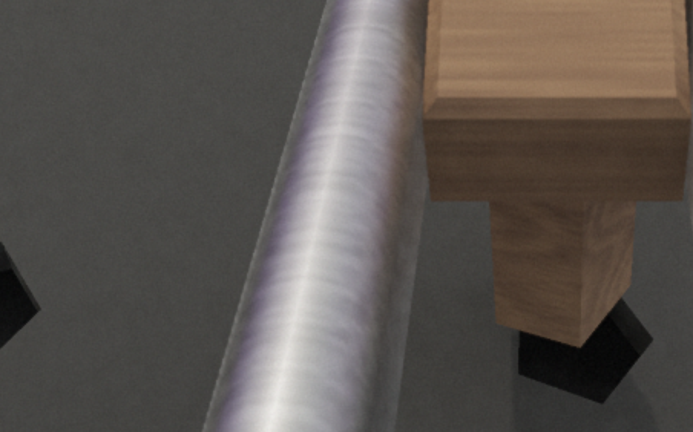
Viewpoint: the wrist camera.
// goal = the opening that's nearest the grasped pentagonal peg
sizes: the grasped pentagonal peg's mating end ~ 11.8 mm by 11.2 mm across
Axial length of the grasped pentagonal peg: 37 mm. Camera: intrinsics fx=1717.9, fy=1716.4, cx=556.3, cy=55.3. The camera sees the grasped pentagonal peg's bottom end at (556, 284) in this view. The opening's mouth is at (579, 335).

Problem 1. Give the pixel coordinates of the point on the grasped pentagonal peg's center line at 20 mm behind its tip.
(556, 147)
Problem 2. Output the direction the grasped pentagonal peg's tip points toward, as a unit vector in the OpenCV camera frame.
[0.00, 0.62, 0.79]
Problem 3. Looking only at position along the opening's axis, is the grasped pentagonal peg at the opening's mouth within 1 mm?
No
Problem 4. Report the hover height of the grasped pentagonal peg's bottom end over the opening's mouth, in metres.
0.004
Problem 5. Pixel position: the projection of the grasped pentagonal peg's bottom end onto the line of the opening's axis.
(584, 316)
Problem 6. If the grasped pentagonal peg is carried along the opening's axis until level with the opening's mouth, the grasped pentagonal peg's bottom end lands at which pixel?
(552, 305)
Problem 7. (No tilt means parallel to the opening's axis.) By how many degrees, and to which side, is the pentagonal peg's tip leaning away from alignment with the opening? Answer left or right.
6 degrees, right
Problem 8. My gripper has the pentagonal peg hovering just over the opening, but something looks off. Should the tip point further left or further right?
Further left.
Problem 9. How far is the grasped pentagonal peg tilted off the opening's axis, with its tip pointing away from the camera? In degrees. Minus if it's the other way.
-4
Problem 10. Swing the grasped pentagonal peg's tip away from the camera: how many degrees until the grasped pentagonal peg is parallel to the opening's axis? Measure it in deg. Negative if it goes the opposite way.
4
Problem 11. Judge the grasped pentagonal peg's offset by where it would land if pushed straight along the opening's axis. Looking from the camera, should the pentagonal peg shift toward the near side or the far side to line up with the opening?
Near side
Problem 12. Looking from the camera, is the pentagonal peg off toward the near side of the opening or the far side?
Far side
